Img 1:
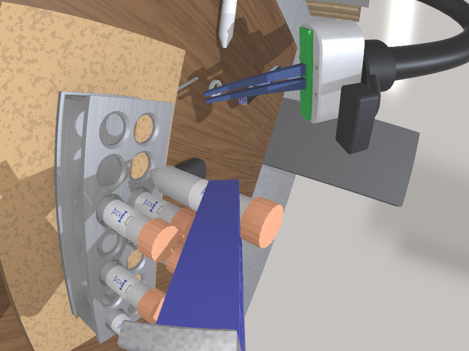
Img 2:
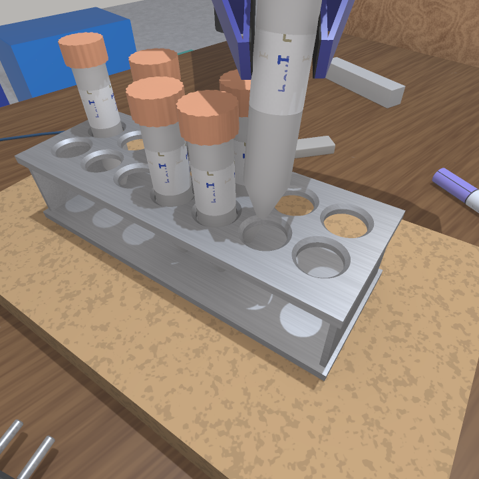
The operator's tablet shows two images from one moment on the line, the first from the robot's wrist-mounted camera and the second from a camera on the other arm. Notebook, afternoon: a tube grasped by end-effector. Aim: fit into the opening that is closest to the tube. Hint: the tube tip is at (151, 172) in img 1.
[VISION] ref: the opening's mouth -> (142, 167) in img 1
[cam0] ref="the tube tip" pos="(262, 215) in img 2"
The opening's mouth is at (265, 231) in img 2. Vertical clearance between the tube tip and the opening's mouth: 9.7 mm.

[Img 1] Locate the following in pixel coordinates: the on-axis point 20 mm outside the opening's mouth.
(161, 174)
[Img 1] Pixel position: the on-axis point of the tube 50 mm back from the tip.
(201, 195)
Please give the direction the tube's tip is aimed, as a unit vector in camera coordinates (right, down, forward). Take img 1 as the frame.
[-0.79, -0.29, 0.54]
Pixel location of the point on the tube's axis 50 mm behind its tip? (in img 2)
(276, 101)
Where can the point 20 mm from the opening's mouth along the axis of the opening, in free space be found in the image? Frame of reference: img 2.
(266, 197)
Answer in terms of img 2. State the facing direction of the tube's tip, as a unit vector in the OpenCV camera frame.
[-0.07, 0.78, 0.63]
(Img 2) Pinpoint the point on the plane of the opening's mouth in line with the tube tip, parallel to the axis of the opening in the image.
(261, 231)
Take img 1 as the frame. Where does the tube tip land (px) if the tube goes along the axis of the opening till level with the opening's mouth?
(143, 168)
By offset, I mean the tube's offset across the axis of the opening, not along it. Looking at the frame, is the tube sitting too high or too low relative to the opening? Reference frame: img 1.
Too low
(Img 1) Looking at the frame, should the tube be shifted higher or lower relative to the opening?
Higher
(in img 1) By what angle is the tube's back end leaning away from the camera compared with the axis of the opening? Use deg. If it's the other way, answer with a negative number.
-7
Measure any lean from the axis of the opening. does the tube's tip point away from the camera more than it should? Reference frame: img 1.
yes
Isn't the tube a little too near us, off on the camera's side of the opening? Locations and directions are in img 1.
No
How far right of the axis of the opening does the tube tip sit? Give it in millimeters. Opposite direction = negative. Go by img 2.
-1.6
